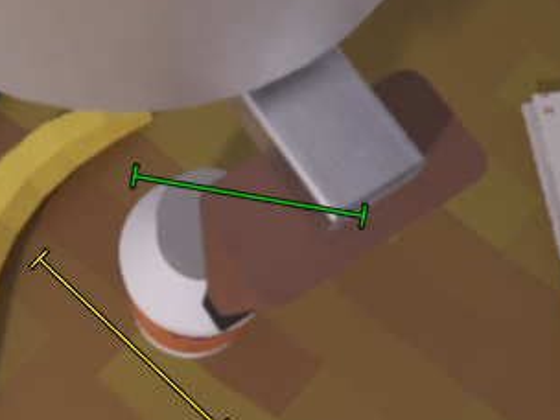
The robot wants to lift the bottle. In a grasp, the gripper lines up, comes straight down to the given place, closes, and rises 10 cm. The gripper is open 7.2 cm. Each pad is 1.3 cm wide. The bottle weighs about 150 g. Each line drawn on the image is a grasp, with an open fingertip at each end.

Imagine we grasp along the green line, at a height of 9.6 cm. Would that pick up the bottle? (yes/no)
no
